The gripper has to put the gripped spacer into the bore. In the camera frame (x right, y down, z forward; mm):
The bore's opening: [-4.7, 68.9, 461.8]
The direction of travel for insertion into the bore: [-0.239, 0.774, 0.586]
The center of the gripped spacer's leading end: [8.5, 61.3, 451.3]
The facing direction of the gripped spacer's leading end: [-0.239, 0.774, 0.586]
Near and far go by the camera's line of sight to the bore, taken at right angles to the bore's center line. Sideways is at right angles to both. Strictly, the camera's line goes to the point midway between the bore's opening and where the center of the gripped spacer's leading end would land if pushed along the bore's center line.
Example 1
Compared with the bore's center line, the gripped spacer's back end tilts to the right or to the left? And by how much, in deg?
0.0 degrees
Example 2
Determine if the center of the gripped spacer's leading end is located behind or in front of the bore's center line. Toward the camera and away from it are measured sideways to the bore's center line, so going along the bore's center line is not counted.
in front
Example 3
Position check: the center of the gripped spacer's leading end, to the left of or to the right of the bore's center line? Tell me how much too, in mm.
right, 10.5 mm
